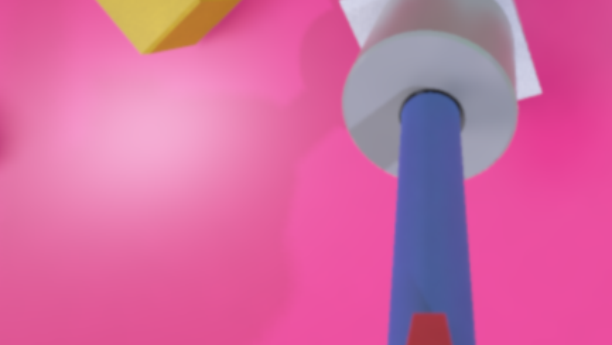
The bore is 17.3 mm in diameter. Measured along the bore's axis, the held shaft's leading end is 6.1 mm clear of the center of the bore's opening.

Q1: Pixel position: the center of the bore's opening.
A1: (431, 118)
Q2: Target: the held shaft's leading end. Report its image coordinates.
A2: (430, 117)
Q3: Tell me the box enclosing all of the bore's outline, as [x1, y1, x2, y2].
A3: [398, 88, 465, 146]
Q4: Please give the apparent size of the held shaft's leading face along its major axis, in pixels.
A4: 58 px
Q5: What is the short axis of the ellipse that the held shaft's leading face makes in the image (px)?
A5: 47 px
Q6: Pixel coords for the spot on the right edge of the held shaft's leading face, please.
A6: (459, 121)
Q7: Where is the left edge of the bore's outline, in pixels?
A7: (399, 111)
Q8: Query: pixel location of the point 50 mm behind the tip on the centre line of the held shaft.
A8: (431, 280)
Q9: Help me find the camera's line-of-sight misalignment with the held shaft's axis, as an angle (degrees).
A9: 35°
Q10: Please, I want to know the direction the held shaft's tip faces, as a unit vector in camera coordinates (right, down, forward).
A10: [0.00, -0.58, 0.81]
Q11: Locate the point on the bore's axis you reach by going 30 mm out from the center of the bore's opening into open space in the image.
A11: (417, 187)
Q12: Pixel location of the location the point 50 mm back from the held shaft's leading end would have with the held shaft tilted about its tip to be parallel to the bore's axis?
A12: (401, 260)
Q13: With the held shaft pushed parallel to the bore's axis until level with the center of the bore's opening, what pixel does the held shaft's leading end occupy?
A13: (432, 105)
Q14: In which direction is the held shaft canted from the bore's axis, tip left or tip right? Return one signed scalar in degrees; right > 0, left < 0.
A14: -7
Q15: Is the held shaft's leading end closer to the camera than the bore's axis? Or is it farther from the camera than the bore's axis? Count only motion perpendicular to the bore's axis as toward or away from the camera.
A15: Closer
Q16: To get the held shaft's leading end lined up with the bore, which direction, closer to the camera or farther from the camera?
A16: Farther
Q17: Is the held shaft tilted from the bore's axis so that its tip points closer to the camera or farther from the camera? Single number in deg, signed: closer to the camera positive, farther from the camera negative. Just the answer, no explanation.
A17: 4
